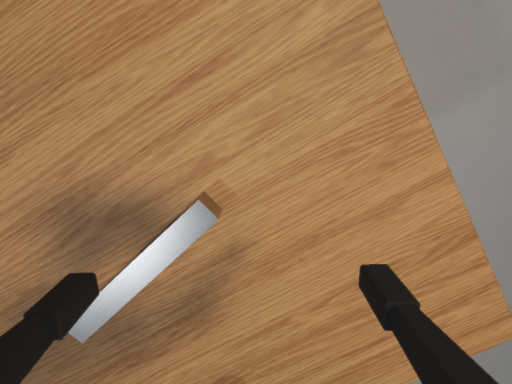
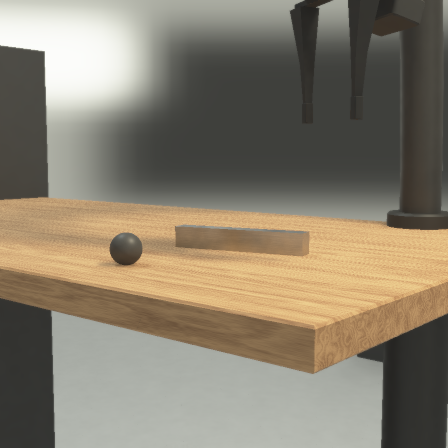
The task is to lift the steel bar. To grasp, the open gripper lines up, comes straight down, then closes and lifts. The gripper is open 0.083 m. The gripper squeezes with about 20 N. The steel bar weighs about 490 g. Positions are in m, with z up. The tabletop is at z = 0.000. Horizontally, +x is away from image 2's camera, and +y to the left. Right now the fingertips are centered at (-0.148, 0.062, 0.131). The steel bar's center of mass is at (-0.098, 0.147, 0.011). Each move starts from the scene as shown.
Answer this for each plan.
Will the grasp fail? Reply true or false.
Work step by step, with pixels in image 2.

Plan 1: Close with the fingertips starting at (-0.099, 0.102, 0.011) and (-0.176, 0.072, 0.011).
Open fingertips: (283, 239) and (322, 250)
Their height above the table: 0.011 m
Way in: clear.
The fingers overlap it by 0.011 m from their tips.
They meet a corner or a slope.
That's too steep for friction to hold.
Answer: true

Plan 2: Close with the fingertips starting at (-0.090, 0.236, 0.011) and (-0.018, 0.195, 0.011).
Open fingertips: (155, 238) and (197, 231)
Their height above the table: 0.011 m
Way in: clear.
Between the pads: nothing. They close 0.005 m to the side of it.
Answer: true
